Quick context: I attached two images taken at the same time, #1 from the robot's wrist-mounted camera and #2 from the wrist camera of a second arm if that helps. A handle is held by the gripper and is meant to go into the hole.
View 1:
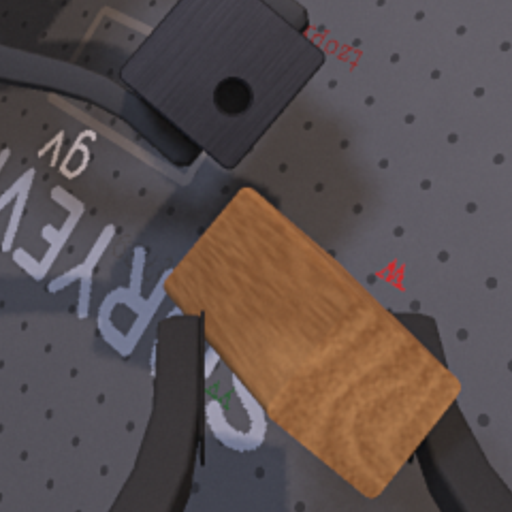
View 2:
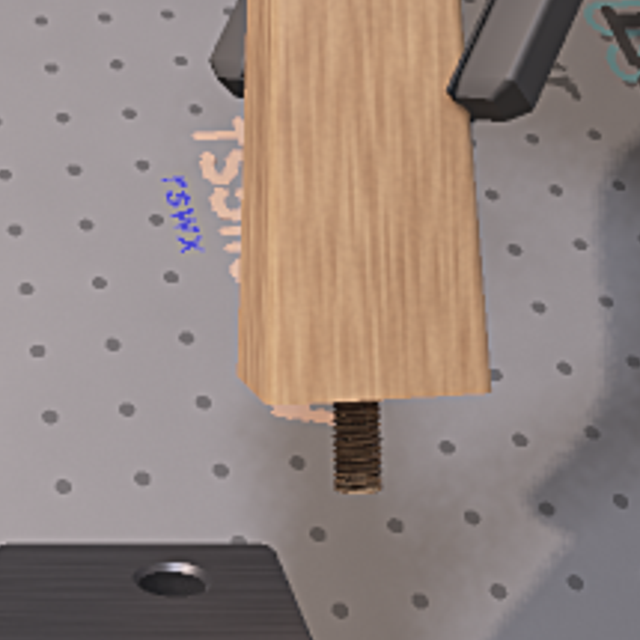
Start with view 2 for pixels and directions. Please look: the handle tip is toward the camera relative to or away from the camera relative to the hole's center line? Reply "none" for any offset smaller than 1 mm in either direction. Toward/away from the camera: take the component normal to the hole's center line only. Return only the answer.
Away
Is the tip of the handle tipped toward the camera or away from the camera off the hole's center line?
Toward
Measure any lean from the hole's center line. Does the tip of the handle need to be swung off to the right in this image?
No.
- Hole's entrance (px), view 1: (233, 97)
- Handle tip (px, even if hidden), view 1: (240, 263)
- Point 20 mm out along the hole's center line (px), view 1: (235, 93)
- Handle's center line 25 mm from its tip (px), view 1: (265, 290)
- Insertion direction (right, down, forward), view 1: [0.00, 0.05, 1.00]
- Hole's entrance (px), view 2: (172, 579)
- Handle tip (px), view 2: (358, 489)
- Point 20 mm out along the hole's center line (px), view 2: (178, 399)
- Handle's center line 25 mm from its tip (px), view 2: (353, 285)
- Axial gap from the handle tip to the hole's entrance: 1.0 mm
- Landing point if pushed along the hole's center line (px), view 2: (357, 496)
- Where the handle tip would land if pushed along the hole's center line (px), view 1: (240, 263)
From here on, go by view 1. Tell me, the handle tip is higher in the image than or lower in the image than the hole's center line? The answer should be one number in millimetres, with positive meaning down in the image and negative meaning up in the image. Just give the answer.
34.1
